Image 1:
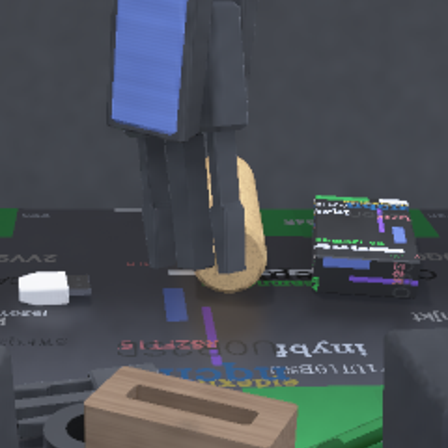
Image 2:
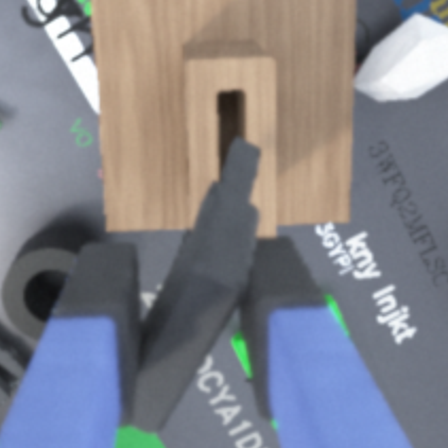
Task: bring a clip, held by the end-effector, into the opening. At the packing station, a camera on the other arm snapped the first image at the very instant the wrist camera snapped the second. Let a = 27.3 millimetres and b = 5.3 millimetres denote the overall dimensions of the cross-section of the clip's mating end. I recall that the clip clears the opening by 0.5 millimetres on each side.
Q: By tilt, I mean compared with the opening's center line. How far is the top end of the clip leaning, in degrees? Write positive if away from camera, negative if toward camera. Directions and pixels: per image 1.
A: +15°

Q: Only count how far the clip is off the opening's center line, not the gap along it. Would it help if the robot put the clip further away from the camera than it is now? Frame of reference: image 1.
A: No

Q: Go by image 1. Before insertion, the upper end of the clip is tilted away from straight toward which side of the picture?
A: Left

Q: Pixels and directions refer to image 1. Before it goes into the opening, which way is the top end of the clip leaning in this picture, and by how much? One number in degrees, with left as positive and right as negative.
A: 7°
